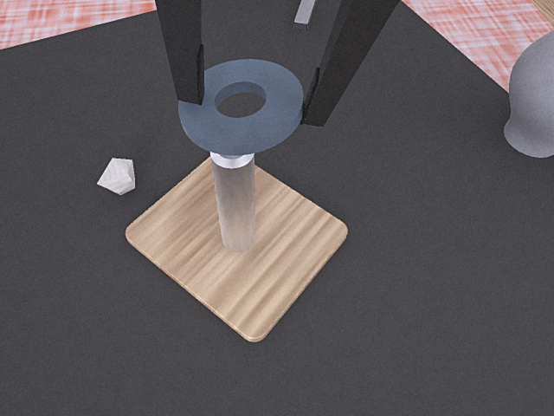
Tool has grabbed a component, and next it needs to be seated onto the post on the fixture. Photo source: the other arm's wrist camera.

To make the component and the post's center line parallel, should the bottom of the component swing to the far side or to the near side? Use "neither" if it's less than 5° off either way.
neither
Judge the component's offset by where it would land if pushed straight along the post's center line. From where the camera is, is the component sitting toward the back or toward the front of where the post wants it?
back
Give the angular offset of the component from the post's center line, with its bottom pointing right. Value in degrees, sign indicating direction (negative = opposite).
7
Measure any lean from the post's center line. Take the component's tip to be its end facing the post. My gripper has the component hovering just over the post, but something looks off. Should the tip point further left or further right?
Further left.
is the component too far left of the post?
no
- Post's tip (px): (231, 147)
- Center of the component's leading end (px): (242, 109)
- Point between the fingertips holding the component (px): (252, 108)
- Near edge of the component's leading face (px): (245, 155)
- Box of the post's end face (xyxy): [216, 135, 247, 159]
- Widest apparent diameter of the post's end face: 32 px
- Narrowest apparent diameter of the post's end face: 24 px
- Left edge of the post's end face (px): (215, 147)
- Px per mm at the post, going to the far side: 2.4
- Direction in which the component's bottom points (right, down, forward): [0.08, 0.57, 0.82]
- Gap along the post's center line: 13.1 mm
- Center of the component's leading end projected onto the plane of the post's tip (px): (243, 140)
